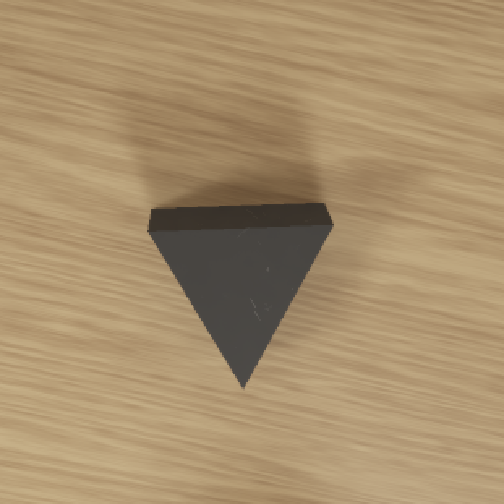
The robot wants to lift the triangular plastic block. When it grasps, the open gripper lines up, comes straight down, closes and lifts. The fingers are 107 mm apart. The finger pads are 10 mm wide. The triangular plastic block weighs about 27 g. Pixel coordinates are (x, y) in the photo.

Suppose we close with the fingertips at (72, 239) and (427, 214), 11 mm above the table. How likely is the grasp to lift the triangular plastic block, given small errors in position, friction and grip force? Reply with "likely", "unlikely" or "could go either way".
likely
